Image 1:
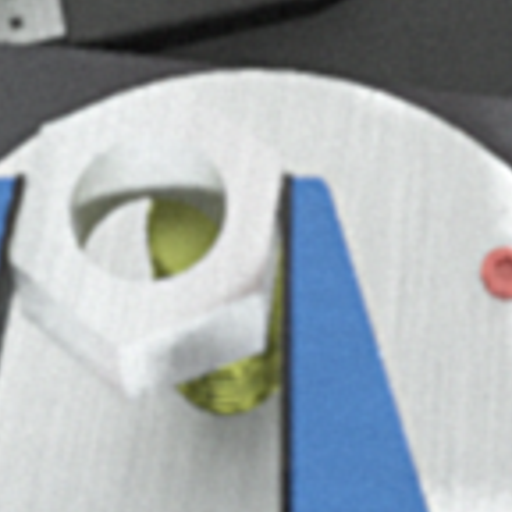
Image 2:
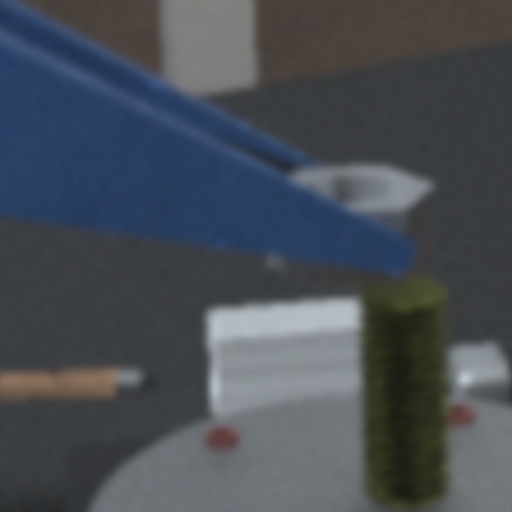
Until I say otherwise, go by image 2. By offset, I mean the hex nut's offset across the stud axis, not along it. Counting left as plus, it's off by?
6.4 mm
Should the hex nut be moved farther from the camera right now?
No
